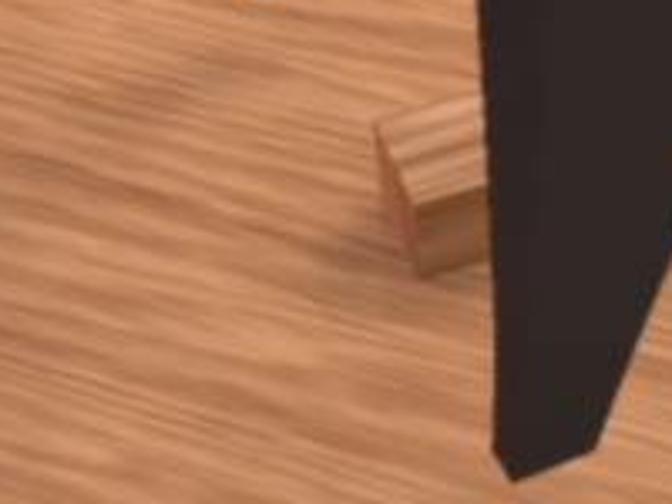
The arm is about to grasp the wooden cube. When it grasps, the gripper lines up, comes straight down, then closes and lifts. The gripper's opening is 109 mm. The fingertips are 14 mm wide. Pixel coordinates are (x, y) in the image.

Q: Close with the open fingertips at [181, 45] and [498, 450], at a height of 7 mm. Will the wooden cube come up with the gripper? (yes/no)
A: no
